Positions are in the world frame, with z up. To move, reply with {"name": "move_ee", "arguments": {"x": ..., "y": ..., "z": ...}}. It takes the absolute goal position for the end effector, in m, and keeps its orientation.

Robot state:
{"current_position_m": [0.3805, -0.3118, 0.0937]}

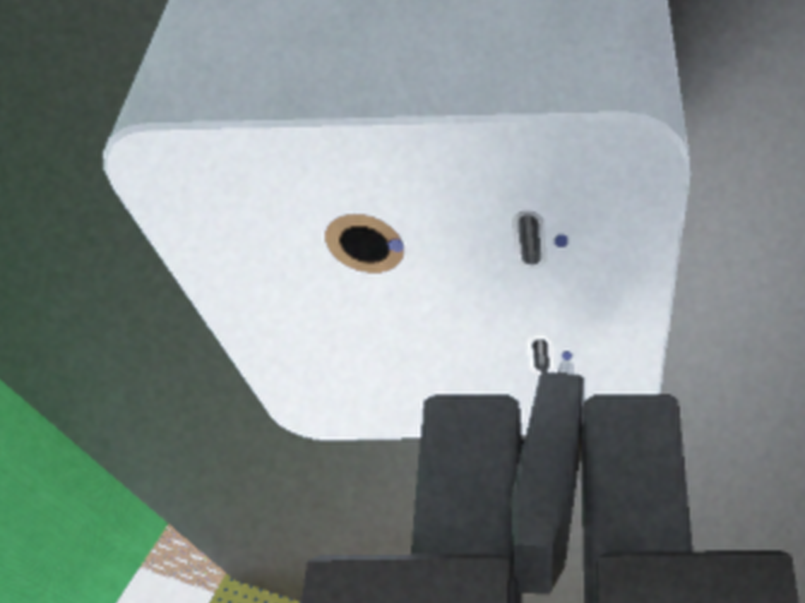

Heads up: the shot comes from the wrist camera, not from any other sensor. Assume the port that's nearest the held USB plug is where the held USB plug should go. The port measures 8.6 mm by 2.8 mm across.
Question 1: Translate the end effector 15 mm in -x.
{"name": "move_ee", "arguments": {"x": 0.3655, "y": -0.3118, "z": 0.0937}}
